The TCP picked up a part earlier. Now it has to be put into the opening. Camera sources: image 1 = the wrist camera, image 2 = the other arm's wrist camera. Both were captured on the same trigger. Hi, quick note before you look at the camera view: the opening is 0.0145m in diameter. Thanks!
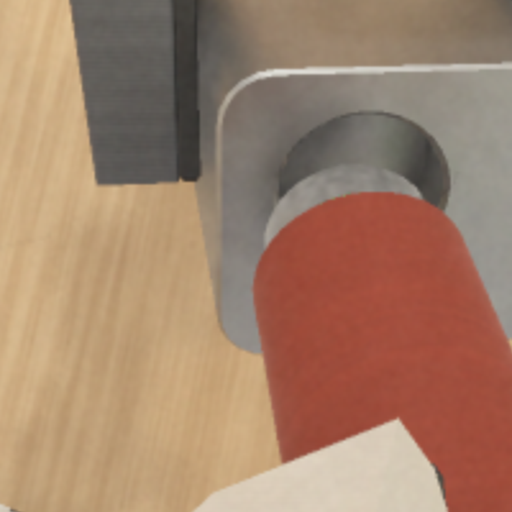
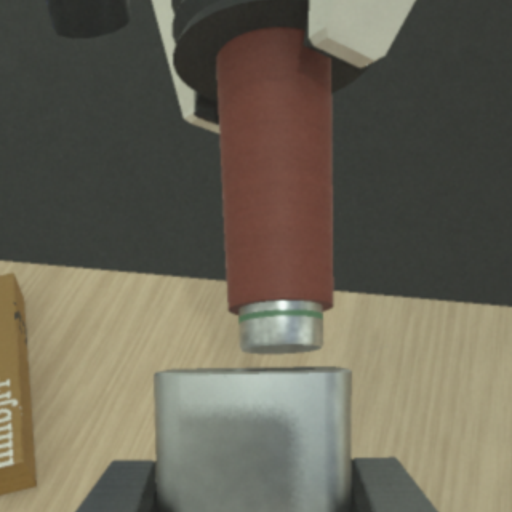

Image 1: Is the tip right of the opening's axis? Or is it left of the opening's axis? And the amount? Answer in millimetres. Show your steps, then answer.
Tip at [346, 230], opening at [362, 193]
Gap along the axis ≈ 3.3 mm
Pushed straight in, it lands at [339, 211]
Its miss has a component of 27.3 px left
Scale that way ≈ 11.64 px/mm
Offset = 27.3 / 11.64 = 2.3 mm
Final answer: 2.3 mm left
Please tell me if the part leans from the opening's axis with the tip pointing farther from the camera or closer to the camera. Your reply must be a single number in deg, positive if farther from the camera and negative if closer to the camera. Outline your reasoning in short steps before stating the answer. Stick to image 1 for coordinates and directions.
If it were straight, the part would be seen about 32° from end-on
It's seen about 39° from end-on
Its tail end leans 39 - 32 = 7° farther from the camera, so its tip points closer to the camera
Final answer: -7
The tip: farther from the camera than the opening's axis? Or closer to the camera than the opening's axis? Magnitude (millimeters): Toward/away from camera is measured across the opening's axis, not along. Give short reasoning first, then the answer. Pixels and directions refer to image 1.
Image 1: tip at [346, 230], opening at [362, 193]
Image 2: tip at [281, 349], opening at [270, 369]
Let g be the gap along the axis, d the offset away from image 1's camera, and s the offset to the right in image 1
s ≈ -2.3 mm
In image 1 it looks 2.4 mm out along the axis: 0.51 g + 0.86 d + 0.02 s = 2.4
In image 2 it looks 3.3 mm out along the axis: 1.0 g + 0.02 d - 0.01 s = 3.3
Solving: g = 3.3 mm, d = 0.9 mm
Final answer: 0.9 mm farther
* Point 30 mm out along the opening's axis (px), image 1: [443, 404]
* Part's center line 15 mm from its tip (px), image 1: [381, 348]
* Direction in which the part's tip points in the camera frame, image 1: [-0.16, -0.64, 0.75]
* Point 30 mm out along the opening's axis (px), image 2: [269, 183]
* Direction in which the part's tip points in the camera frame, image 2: [0.03, 1.00, -0.01]
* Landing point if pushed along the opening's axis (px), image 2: [281, 368]
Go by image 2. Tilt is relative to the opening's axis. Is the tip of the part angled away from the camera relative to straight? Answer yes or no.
no
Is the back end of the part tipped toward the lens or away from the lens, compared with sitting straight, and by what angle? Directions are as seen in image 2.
Away from the lens, 7°
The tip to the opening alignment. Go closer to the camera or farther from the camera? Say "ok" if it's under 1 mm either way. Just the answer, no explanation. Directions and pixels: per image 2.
Closer
